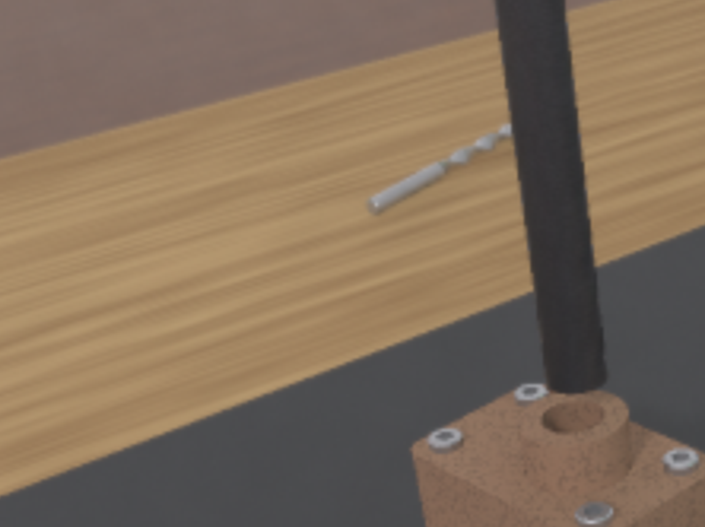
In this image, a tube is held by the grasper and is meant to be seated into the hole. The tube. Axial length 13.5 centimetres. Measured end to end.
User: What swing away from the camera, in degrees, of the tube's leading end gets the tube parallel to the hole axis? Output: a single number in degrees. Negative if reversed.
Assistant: 0

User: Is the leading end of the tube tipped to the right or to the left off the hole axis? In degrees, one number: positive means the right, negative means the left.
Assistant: 0

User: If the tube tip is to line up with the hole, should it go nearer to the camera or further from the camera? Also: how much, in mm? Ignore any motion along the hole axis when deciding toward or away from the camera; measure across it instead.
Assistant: 1.6 mm further

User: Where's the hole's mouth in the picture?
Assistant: (573, 416)

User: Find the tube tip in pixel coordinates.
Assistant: (577, 379)

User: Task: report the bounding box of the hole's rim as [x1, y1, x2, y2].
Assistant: [540, 400, 605, 433]

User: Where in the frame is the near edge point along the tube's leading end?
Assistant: (579, 394)

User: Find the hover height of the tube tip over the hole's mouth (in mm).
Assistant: 8.0

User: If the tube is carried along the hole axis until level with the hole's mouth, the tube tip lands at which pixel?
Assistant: (582, 420)

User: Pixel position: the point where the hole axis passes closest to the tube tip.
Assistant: (567, 376)

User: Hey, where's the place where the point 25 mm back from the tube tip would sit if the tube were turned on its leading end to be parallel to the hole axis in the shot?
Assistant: (560, 243)
